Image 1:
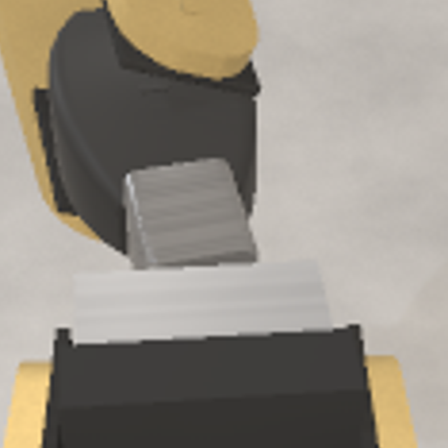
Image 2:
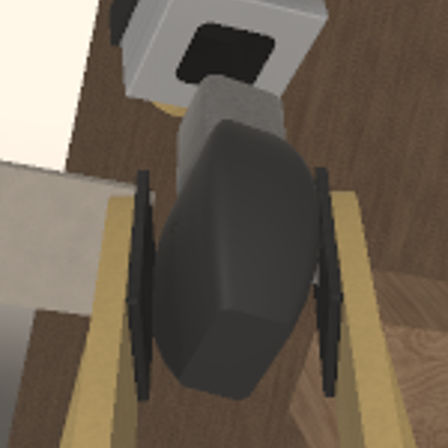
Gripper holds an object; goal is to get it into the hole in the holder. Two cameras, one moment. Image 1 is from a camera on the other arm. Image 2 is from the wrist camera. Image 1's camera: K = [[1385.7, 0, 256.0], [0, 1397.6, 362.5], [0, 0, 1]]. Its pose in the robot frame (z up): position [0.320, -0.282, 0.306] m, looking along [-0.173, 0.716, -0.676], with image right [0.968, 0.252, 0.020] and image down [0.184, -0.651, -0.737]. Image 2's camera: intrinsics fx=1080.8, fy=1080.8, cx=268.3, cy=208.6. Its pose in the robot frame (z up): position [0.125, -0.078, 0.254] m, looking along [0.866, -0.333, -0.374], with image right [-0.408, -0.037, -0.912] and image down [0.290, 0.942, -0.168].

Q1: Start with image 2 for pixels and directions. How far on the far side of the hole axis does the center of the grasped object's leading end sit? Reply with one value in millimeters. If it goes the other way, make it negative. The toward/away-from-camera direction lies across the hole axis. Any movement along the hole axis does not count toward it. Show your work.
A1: Image 2: tip at (230, 115), hole at (225, 59)
Image 1: tip at (203, 295), hole at (198, 358)
Let g be the gap along the axis, d the offset away from image 2's camera, and s the offset to the right in image 2
s ≈ -0.7 mm
In image 2 it looks 9.4 mm out along the axis: 0.7 g + 0.71 d = 9.4
In image 1 it looks 7.6 mm out along the axis: 0.65 g - 0.41 d - 0.64 s = 7.6
Solving: g = 11.9 mm, d = 1.5 mm
Final answer: 1.5
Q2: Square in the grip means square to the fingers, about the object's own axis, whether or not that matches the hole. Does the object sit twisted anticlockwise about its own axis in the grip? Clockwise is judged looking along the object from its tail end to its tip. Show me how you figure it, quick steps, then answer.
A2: Across its tip, its midline runs from (192, 102) to (267, 127)
Square in the fingers, that would run from (189, 115) to (270, 114)
So it's rolled about 24° clockwise
Final answer: No
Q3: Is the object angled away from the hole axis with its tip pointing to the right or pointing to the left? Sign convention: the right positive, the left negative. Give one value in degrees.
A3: 5
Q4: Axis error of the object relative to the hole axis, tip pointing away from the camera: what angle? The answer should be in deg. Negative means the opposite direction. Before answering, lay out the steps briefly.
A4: If it were straight, the object would be seen about 48° from end-on
It's seen about 36° from end-on
Its tail end leans 48 - 36 = 12° nearer to the camera, so its tip points further from the camera
Final answer: 12
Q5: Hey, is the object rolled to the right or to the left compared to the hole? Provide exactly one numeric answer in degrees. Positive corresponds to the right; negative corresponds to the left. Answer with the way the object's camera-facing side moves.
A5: 2
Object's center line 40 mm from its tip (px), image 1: (143, 92)
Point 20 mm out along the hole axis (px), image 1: (187, 257)
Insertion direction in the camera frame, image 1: [0.11, 0.65, -0.75]
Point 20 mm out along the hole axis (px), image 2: (239, 145)
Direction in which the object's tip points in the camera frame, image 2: [-0.04, -0.66, 0.75]
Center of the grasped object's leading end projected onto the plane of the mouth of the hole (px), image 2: (222, 65)
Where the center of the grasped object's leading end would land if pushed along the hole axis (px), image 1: (211, 357)
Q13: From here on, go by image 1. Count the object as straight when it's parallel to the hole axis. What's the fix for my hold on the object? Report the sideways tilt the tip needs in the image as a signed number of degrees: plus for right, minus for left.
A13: -7°
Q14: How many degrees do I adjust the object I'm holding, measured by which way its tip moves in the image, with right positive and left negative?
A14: -7°
